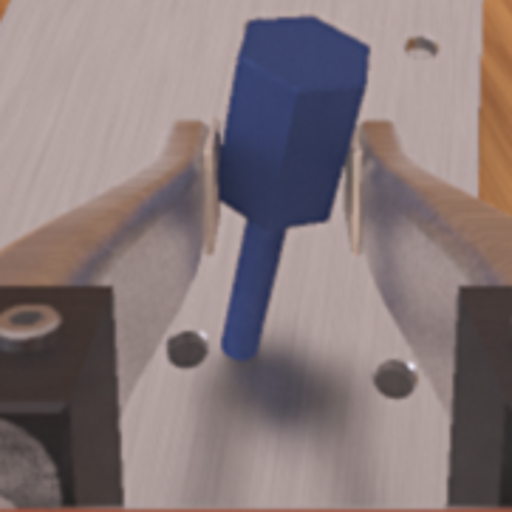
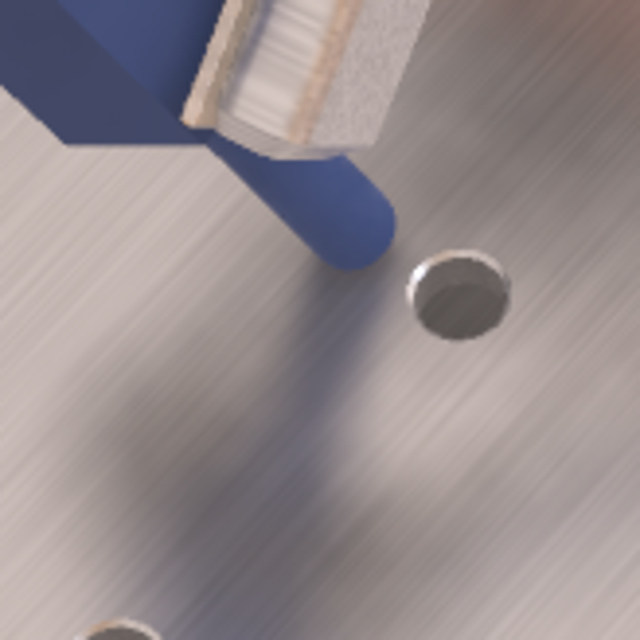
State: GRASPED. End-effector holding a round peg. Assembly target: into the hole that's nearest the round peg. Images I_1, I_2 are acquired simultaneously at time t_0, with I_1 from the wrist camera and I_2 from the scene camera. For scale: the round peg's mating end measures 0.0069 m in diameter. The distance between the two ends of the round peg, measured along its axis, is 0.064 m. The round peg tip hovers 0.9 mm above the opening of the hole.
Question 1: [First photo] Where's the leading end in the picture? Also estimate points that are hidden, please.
(238, 348)
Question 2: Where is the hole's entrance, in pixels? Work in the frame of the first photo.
(187, 348)
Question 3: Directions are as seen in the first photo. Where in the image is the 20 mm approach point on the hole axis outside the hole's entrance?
(178, 294)
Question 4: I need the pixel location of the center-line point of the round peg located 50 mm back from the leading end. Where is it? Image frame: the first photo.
(288, 129)
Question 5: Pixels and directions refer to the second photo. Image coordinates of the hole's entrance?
(459, 294)
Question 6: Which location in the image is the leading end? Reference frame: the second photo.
(358, 232)
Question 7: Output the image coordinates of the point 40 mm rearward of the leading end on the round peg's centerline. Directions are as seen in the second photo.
(144, 15)
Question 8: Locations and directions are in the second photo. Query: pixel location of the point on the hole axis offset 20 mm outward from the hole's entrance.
(438, 157)
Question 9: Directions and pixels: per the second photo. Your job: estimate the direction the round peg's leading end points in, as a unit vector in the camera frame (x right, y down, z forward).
[0.26, 0.21, 0.94]
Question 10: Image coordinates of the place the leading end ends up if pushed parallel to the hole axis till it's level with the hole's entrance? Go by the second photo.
(359, 238)
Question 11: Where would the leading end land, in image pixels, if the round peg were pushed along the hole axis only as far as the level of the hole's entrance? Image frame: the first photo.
(238, 350)
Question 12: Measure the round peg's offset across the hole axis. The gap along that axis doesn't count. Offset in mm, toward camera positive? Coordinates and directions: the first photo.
1.9 mm
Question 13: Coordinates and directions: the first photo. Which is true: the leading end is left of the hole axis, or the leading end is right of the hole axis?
Right
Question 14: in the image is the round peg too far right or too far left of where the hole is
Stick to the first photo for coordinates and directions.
too far right
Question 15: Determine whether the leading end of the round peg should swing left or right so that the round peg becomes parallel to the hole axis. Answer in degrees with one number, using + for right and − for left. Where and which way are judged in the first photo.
12
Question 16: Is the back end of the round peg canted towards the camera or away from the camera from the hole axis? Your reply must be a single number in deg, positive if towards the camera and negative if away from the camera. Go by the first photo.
-13
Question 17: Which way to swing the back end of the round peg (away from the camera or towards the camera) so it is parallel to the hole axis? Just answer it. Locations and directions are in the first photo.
Towards
